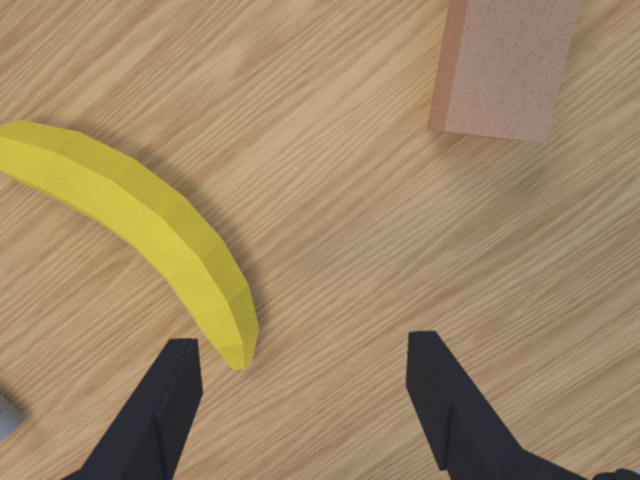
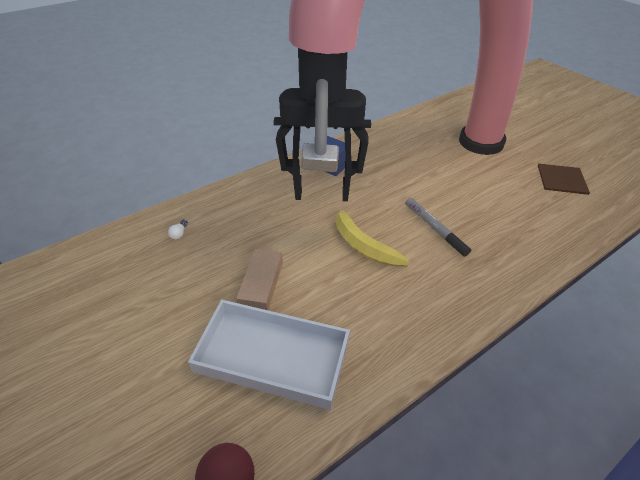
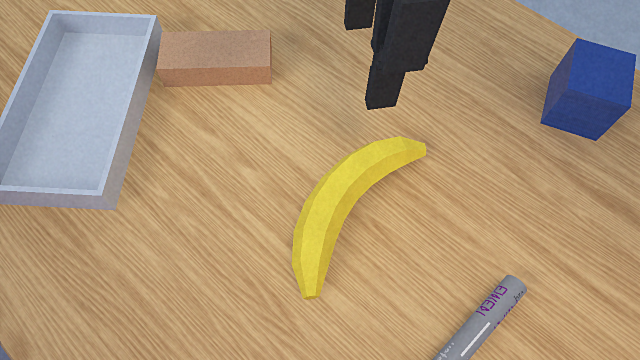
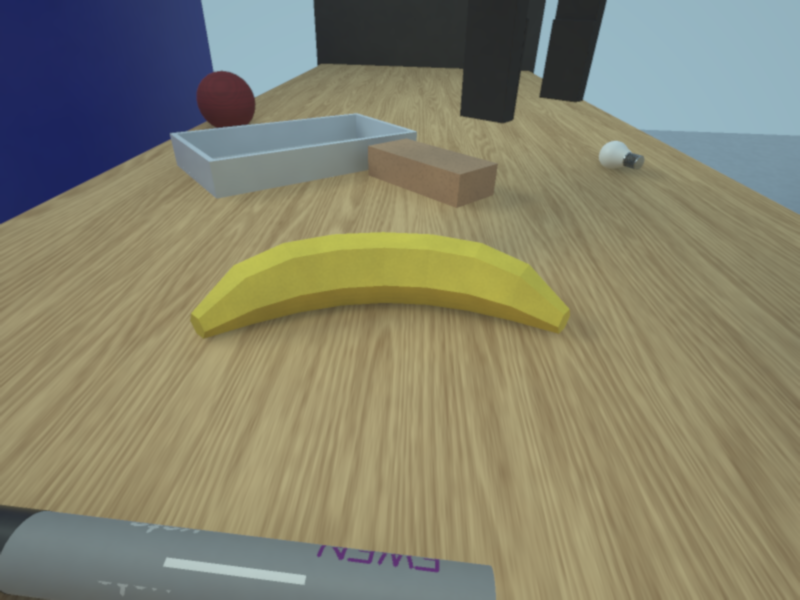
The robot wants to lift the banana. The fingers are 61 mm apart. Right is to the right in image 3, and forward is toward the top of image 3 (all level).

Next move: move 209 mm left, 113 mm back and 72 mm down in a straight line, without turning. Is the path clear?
No.
